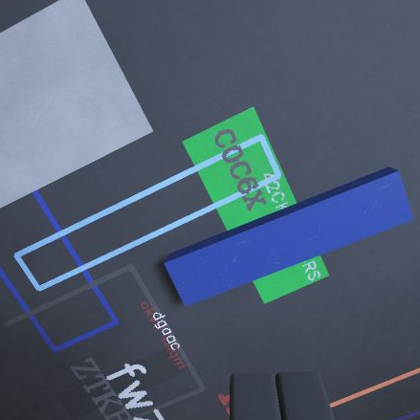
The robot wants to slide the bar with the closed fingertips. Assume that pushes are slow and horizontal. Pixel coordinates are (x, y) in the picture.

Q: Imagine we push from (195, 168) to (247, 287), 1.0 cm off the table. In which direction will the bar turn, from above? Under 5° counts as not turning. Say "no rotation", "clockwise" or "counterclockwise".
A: counterclockwise
